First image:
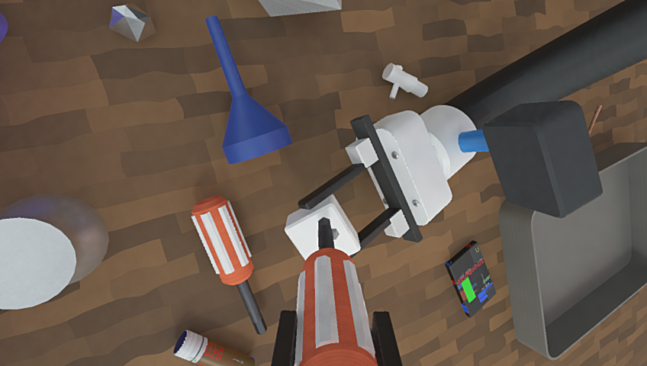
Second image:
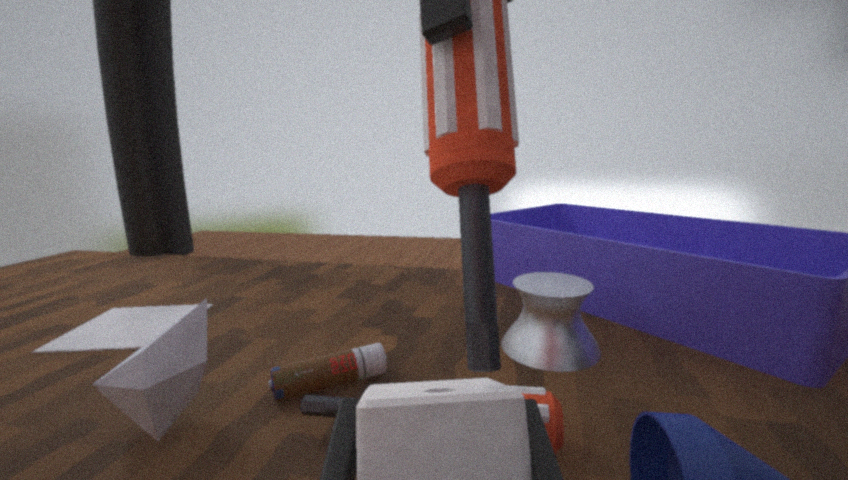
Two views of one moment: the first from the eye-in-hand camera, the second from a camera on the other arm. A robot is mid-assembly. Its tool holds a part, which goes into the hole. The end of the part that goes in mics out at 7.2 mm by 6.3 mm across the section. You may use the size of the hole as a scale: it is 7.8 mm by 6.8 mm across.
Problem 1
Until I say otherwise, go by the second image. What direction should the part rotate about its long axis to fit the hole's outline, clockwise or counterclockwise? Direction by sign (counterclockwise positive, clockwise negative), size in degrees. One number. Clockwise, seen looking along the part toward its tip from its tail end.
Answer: 22

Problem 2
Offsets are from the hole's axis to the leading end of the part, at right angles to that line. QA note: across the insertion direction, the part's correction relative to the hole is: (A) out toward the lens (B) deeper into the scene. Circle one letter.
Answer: A

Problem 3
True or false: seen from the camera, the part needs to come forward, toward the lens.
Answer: True

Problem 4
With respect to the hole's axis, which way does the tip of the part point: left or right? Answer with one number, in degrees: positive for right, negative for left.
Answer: -1

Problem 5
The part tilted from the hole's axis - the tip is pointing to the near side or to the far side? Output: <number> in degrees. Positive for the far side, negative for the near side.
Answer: 2

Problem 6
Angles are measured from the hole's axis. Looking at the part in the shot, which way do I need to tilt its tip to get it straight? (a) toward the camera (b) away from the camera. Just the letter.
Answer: a

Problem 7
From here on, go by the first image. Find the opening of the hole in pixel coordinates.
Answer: (332, 234)

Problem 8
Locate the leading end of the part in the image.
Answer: (324, 222)

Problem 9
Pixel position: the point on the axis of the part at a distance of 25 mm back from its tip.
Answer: (326, 246)

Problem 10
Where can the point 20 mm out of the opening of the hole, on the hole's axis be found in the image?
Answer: (334, 254)

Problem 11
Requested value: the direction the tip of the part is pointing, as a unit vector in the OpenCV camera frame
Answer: [-0.03, -0.30, 0.95]

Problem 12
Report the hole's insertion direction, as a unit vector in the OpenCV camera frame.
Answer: [-0.01, -0.33, 0.94]

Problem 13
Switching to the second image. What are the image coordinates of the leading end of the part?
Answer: (484, 370)

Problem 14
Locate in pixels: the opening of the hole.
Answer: (440, 390)

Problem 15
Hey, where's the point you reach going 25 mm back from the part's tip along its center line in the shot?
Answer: (477, 255)

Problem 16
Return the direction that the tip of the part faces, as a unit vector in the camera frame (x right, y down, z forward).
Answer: [0.03, 0.98, -0.20]

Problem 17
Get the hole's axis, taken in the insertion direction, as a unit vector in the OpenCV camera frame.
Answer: [0.05, 0.97, -0.24]

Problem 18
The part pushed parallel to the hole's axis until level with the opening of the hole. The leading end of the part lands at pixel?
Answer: (485, 387)

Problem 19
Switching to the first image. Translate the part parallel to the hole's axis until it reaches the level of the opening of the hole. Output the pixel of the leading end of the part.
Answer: (324, 219)
